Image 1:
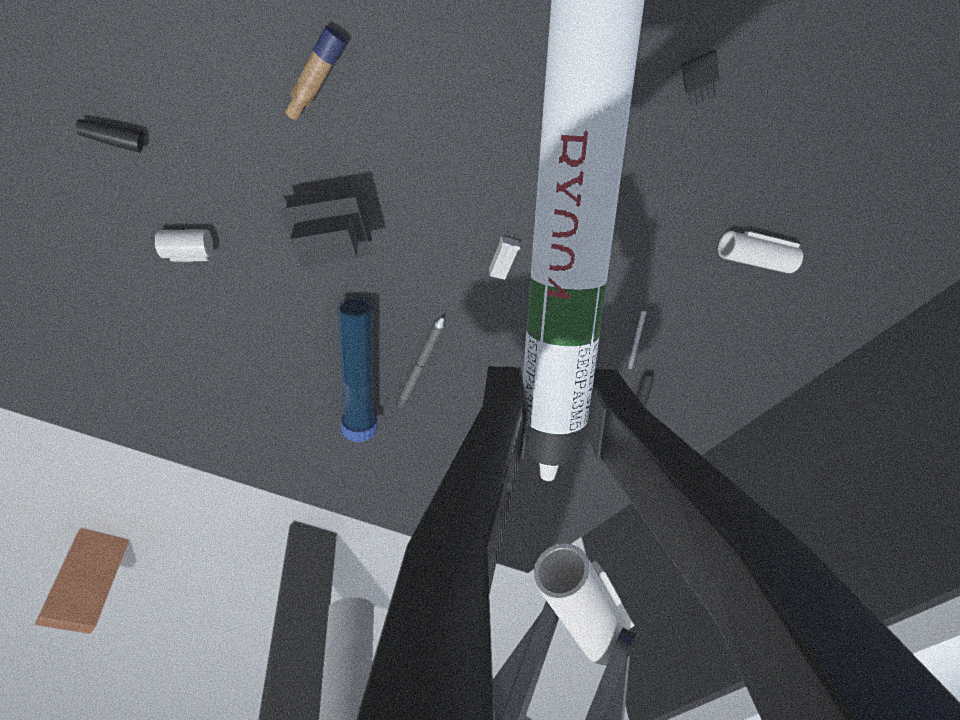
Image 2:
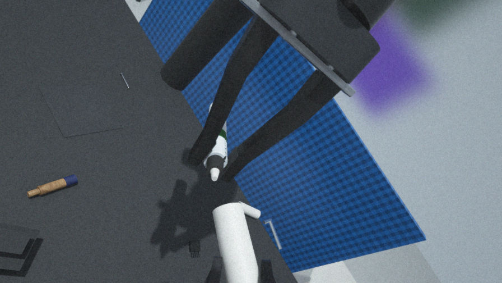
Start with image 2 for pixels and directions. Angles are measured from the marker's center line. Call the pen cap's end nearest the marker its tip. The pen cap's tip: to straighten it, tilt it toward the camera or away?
Away, by 27°.

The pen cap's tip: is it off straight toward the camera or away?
Toward, by 27°.

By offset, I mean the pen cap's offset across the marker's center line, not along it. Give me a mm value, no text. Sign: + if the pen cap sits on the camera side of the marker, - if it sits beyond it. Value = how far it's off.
2.0

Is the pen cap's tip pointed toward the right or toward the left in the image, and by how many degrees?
Toward the left, 12°

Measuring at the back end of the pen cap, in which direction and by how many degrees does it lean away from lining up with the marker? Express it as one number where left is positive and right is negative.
-12°

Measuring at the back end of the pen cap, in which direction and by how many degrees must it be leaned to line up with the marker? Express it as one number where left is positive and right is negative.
+12°

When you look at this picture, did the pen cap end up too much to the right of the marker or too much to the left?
right

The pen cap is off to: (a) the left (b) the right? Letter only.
b
